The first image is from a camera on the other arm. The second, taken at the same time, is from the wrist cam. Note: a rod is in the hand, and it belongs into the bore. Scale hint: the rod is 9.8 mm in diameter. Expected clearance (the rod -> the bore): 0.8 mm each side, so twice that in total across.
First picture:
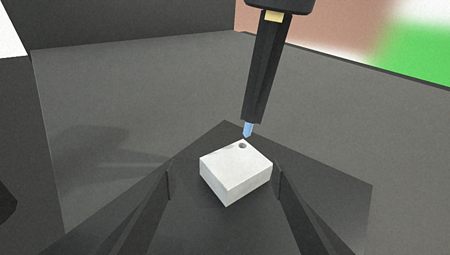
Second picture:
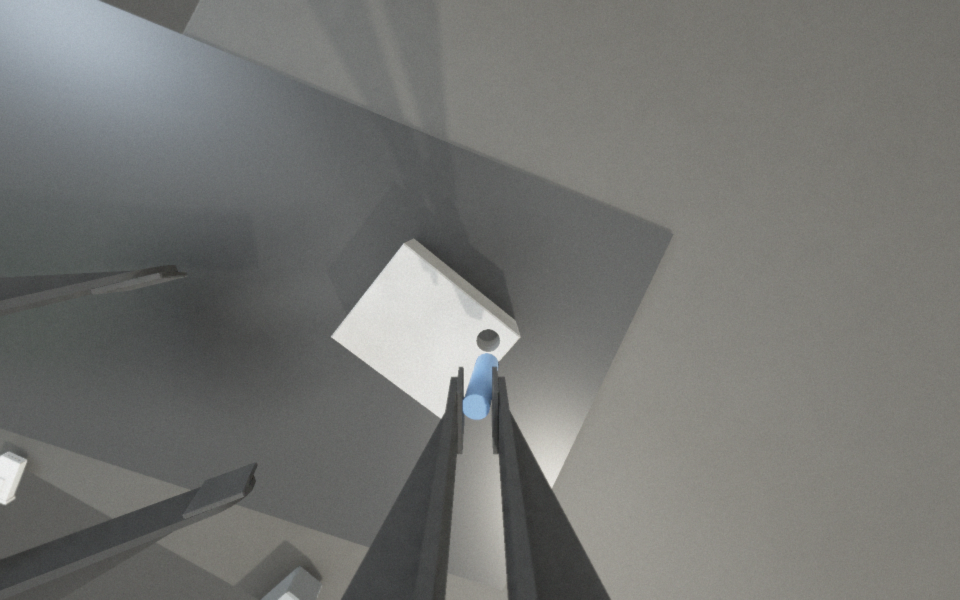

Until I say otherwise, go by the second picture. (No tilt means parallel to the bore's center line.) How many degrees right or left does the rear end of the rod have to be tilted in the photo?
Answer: 7.7° right.
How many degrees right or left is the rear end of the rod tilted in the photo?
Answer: 7.7° left.
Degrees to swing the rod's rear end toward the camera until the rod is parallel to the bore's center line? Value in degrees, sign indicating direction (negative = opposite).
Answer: 4.0
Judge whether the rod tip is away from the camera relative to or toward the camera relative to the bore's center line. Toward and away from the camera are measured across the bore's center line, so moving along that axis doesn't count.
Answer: away
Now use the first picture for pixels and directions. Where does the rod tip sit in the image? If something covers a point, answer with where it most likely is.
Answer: (245, 136)
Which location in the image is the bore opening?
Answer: (242, 145)
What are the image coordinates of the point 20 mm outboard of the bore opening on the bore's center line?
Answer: (244, 133)
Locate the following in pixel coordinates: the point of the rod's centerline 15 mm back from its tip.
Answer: (248, 128)
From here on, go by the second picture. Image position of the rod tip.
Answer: (488, 357)
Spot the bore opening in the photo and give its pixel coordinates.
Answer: (488, 340)
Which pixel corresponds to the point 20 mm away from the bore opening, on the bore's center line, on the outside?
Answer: (489, 355)
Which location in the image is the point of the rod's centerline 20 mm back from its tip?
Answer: (483, 379)
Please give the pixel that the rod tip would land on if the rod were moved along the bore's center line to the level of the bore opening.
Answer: (488, 346)
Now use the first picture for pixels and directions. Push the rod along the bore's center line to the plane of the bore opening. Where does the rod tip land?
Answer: (244, 146)
